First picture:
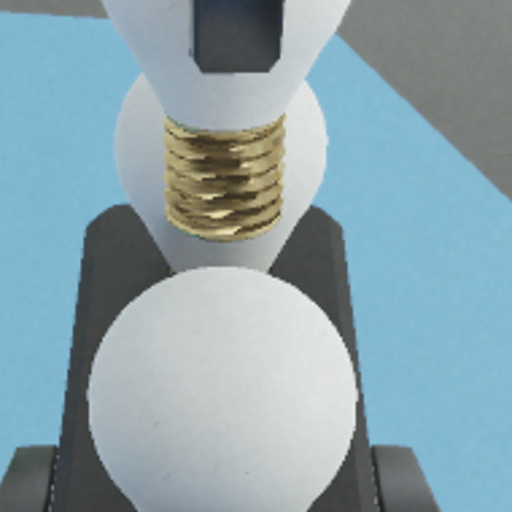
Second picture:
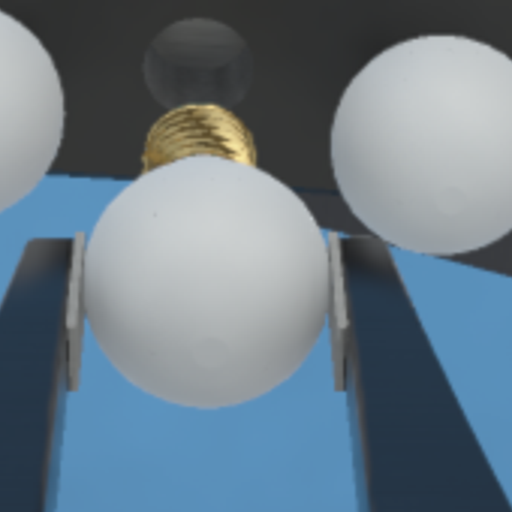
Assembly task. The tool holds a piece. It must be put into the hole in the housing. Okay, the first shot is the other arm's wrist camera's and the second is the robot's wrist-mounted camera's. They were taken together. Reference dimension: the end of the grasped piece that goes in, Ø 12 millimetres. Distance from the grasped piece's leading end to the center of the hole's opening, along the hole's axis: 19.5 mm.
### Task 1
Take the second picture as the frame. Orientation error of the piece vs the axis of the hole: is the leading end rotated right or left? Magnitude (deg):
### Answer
Left, 2°
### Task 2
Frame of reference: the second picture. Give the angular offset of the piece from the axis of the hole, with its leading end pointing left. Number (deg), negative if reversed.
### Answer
2
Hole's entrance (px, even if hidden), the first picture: x=221, y=381
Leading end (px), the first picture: x=223, y=215
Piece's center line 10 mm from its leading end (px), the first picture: x=224, y=122
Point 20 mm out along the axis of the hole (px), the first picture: x=221, y=209
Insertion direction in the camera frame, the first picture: [0.00, 0.81, 0.58]
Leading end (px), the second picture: x=198, y=149
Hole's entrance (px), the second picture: x=198, y=68
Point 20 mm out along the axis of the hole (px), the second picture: x=198, y=153
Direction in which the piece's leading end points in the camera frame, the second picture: [-0.03, -0.53, 0.85]
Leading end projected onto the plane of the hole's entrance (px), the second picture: x=199, y=67
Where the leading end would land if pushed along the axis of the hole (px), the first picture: x=223, y=382
